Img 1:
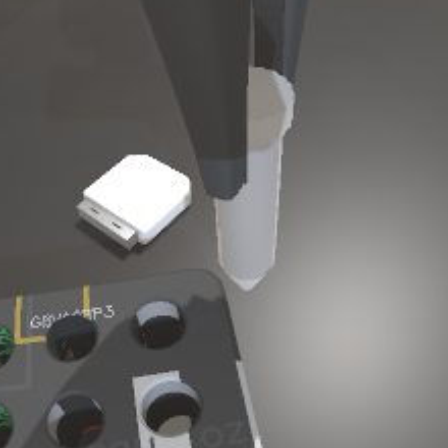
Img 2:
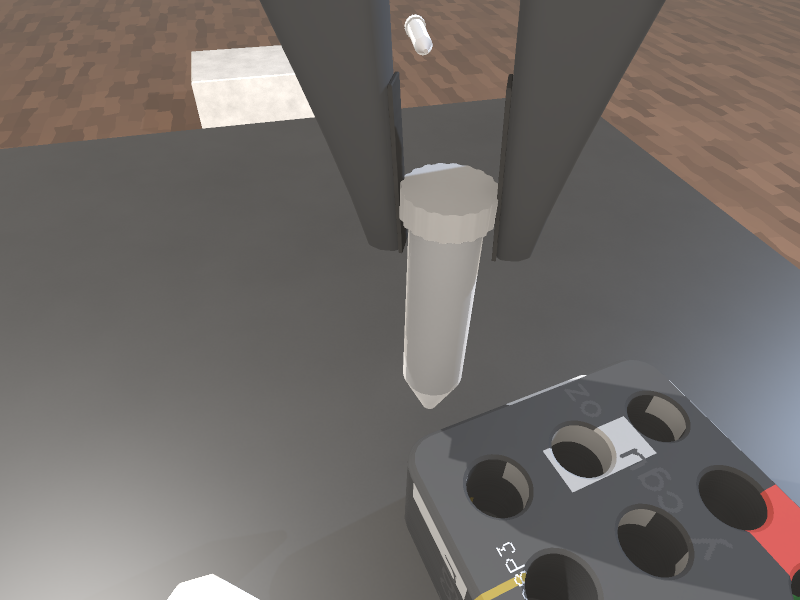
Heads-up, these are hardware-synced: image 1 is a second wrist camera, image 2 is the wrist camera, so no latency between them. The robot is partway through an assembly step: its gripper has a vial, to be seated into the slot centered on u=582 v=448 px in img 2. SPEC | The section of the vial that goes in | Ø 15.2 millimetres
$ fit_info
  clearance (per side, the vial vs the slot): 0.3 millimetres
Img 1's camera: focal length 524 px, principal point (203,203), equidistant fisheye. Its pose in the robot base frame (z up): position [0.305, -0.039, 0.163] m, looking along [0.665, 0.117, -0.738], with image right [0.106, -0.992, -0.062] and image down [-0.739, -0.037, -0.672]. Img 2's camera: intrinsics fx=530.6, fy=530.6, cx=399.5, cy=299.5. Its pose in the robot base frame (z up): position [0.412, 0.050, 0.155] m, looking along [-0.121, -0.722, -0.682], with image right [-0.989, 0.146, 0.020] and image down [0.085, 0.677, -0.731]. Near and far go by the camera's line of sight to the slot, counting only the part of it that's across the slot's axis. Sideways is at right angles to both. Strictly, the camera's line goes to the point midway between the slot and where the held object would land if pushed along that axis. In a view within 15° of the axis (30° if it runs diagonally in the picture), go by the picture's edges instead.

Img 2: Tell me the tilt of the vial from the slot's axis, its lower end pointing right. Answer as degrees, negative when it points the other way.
0
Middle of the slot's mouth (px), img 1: (170,406)
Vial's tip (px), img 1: (246,284)
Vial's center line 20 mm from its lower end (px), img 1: (246,242)
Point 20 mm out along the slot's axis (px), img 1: (159,376)
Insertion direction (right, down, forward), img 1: [0.06, 0.67, 0.74]
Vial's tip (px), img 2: (429,403)
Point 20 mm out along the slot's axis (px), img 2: (603,403)
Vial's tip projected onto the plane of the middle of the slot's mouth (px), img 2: (428,409)
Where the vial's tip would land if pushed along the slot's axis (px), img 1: (246,290)
